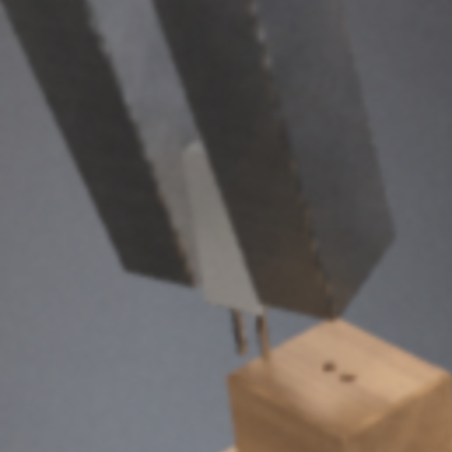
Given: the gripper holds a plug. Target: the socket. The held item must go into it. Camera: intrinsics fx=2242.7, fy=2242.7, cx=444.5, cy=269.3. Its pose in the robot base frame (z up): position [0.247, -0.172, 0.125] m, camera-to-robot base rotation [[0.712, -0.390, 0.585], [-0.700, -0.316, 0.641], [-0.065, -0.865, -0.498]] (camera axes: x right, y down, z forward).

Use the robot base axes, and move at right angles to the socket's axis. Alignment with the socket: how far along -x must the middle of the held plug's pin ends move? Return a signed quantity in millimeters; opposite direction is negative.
-3.2
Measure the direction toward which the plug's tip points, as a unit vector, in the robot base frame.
[0.03, 0.00, -1.00]
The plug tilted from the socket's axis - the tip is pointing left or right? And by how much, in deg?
1° right
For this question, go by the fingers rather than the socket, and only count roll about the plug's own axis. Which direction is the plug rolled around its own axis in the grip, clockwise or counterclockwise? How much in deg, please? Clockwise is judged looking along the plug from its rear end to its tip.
Unclear from this view: somewhere between 27° clockwise and 12° counterclockwise. A closer look or another angle would help.
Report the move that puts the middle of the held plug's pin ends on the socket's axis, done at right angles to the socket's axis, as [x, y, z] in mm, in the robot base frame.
[3.2, -7.7, 0.0]
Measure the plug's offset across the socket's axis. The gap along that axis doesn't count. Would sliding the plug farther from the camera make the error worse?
Yes
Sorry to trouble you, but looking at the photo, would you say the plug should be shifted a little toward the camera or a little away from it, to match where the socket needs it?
toward
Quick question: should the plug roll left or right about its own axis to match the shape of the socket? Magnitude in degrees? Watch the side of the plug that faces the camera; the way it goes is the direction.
Unclear from this view: somewhere between 41° left and 3° left. A closer look or another angle would help.
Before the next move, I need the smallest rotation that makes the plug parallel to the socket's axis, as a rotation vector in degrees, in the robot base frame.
[0, 1, 0]
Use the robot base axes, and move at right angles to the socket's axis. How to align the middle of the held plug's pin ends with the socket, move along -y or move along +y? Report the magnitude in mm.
7.7 mm -y
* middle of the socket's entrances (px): (338, 372)
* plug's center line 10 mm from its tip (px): (239, 259)
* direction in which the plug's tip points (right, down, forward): [0.08, 0.85, 0.51]
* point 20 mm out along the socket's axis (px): (317, 171)
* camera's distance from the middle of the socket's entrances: 19.8 cm
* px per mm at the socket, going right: 11.4
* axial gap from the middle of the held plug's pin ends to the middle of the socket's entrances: 0.2 mm
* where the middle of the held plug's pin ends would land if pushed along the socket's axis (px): (254, 357)
